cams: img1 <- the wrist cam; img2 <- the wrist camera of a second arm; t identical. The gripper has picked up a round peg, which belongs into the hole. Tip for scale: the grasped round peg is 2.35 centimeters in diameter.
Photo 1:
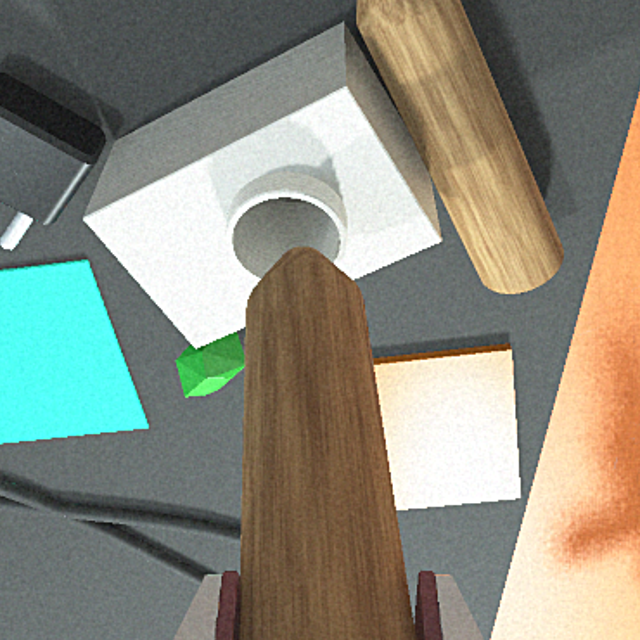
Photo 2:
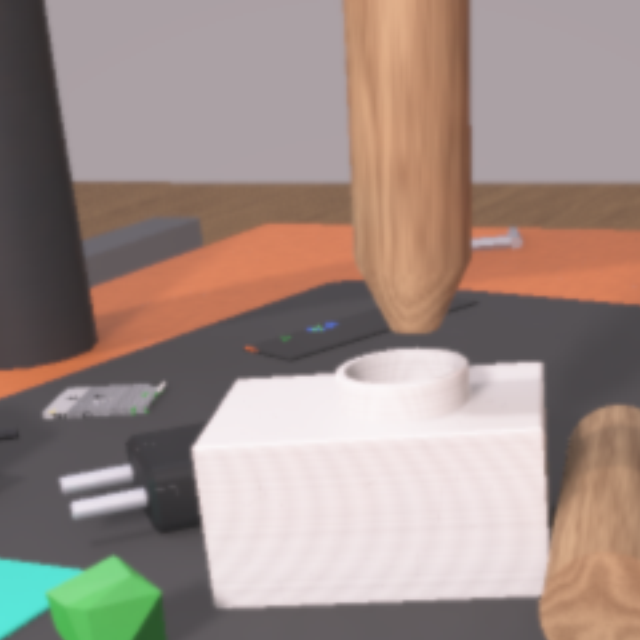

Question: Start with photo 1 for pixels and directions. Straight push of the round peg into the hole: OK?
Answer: Not yet. Tilt the round peg's rear end 4 degrees to the left, pivoting on its leading end. Shift the round peg 4 mm to the left and 1 mm away from the viewer. Then guide it straight in.
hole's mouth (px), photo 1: (286,242)
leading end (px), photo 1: (302,264)
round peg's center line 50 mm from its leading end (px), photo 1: (315,459)
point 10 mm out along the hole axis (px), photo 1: (284,271)
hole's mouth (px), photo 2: (401,366)
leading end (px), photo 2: (415,326)
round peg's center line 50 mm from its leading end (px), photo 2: (408,69)
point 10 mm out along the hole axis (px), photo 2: (397,318)
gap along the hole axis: 9 mm
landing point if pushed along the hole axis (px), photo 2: (418,367)
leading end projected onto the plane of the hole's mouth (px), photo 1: (303,240)
